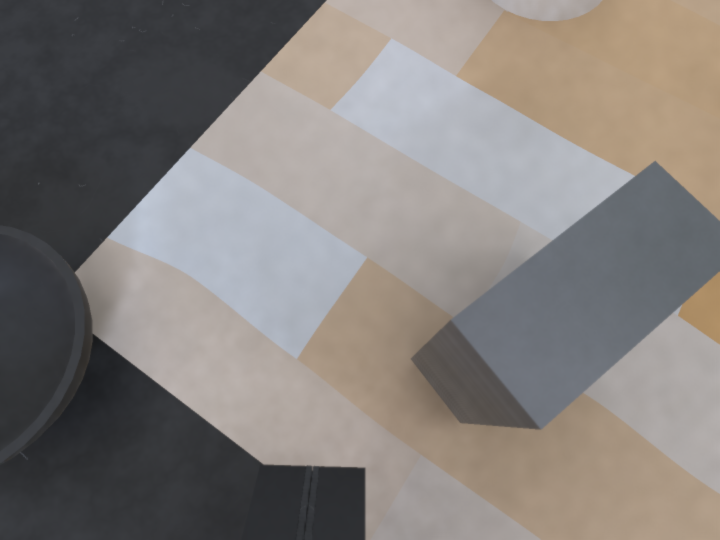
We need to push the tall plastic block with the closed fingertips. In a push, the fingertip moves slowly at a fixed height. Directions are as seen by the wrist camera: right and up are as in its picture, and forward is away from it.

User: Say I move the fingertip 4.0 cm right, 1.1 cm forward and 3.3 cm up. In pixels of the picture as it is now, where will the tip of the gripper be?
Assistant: (452, 360)

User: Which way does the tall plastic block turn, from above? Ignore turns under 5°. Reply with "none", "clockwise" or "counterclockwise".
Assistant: none

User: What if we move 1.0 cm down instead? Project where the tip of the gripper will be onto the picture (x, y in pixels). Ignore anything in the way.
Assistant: (313, 528)

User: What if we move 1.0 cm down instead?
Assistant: (313, 528)

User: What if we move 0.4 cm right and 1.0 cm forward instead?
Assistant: (329, 473)

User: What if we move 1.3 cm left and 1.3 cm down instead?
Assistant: (264, 537)

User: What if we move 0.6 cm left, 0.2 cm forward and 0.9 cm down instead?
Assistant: (292, 519)
